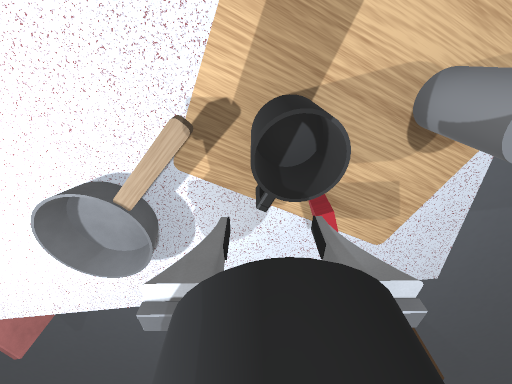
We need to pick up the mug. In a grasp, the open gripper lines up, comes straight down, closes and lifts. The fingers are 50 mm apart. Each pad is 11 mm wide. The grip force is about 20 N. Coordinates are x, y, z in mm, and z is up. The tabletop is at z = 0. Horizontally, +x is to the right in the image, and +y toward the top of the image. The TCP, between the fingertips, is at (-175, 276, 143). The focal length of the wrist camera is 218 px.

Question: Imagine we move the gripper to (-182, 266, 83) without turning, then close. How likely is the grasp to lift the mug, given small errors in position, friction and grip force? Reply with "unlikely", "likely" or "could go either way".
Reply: unlikely
